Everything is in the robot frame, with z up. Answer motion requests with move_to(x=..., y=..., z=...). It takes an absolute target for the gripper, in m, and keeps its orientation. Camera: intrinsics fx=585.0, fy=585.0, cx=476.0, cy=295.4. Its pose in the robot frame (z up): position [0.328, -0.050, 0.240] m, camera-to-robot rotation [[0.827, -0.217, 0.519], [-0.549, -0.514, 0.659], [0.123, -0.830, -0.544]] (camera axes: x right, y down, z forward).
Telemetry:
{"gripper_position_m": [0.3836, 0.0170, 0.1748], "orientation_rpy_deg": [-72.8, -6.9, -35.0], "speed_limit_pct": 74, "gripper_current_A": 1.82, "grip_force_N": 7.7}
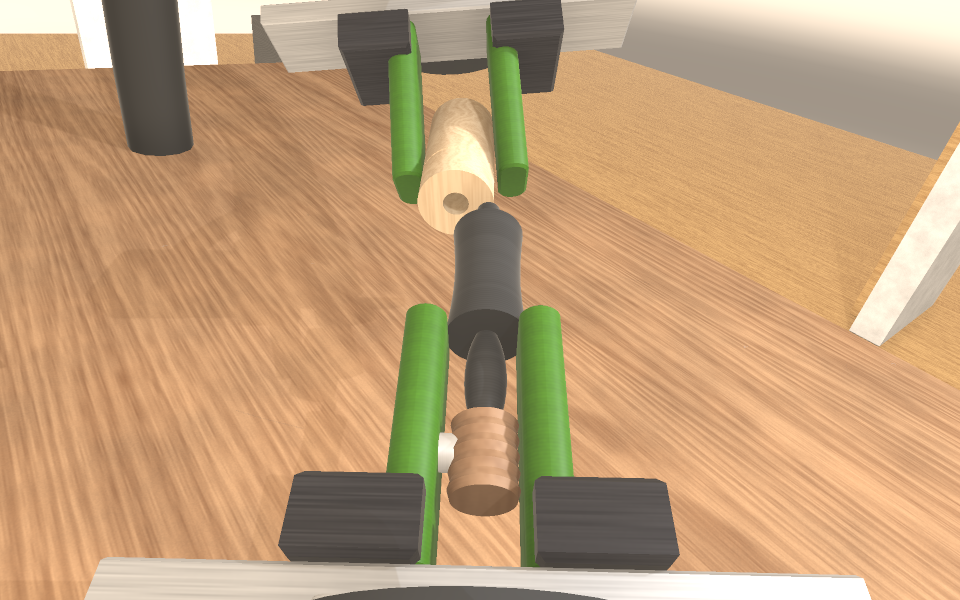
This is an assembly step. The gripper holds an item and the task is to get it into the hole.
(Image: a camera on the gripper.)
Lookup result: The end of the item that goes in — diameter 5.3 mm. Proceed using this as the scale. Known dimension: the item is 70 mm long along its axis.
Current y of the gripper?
0.0170 m
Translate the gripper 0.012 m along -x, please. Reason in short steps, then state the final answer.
Now at [0.3836, 0.0170, 0.1748]
Move by [-0.0120, 0.0000, 0.0000]
x: 0.3836 - 0.0120 = 0.3716
y: 0.0170 + 0.0000 = 0.0170
z: 0.1748 + 0.0000 = 0.1748
Answer: move_to(x=0.3716, y=0.0170, z=0.1748)
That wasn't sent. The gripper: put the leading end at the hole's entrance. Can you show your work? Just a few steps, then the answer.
Now at [0.3836, 0.0170, 0.1748]
Move by [-0.0063, 0.0044, 0.0007]
x: 0.3836 - 0.0063 = 0.3773
y: 0.0170 + 0.0044 = 0.0214
z: 0.1748 + 0.0007 = 0.1755
Answer: move_to(x=0.3773, y=0.0214, z=0.1755)
